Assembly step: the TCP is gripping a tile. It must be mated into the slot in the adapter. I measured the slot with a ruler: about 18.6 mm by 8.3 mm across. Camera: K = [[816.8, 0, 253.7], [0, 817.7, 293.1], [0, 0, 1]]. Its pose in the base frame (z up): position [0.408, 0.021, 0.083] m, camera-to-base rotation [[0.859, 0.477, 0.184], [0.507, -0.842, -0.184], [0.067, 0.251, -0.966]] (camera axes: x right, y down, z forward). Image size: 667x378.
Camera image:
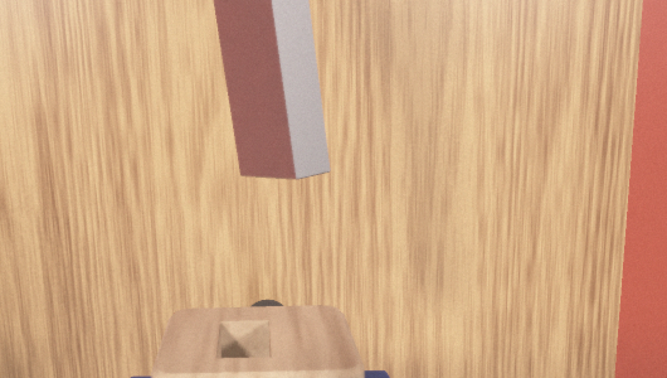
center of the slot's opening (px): (244, 337)
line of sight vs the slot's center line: 72 degrees
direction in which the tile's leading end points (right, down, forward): [0.15, 0.95, 0.26]
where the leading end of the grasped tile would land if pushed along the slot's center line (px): (286, 336)

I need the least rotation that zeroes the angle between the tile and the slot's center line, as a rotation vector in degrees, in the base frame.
[0, 0, -7]

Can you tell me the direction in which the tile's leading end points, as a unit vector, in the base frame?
[0.63, -0.77, 0.00]

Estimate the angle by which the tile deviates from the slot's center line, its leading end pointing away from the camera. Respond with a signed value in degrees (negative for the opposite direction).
0

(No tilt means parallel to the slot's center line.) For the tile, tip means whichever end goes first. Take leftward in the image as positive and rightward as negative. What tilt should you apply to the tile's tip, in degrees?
7°

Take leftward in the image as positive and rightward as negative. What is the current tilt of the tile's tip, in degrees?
-7°

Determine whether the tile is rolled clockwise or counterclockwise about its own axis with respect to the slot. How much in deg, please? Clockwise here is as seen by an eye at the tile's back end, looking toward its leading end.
counterclockwise, 30 degrees

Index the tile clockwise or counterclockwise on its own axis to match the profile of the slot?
clockwise

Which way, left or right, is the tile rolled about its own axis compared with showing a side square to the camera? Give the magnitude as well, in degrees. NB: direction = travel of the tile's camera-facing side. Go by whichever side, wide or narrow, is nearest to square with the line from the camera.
right, 31 degrees
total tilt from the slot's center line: 7 degrees
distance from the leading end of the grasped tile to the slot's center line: 6.7 mm
